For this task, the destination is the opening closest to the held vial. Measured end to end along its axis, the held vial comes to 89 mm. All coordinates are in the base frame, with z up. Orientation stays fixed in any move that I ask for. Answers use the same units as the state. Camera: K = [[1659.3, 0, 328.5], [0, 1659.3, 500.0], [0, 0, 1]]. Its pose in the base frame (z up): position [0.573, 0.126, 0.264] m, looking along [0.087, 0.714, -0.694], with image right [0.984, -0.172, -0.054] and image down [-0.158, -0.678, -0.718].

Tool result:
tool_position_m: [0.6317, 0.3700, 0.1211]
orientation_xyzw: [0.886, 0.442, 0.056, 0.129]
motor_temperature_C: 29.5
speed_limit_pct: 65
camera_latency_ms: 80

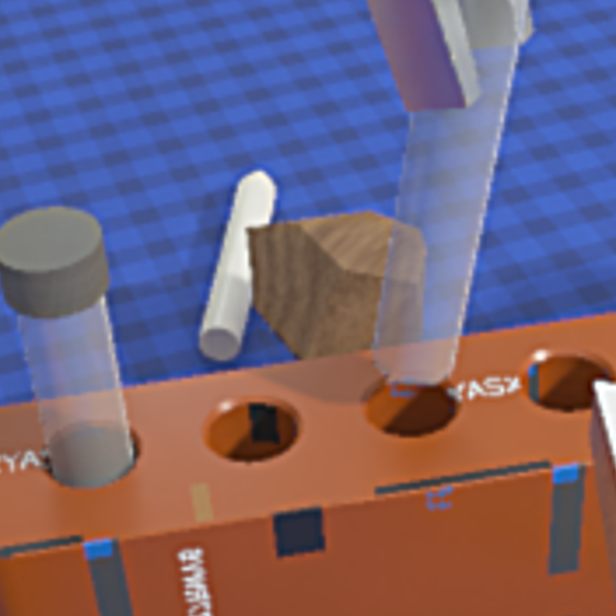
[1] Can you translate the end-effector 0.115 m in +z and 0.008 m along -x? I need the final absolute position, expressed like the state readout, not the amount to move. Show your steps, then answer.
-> Now at [0.6317, 0.3700, 0.1211]
Move by [-0.0080, 0.0000, 0.1150]
x: 0.6317 - 0.0080 = 0.6237
y: 0.3700 + 0.0000 = 0.3700
z: 0.1211 + 0.1150 = 0.2361
So: [0.6237, 0.3700, 0.2361]
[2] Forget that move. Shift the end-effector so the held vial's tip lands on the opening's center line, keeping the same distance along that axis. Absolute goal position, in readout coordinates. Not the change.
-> [0.6312, 0.3693, 0.1211]
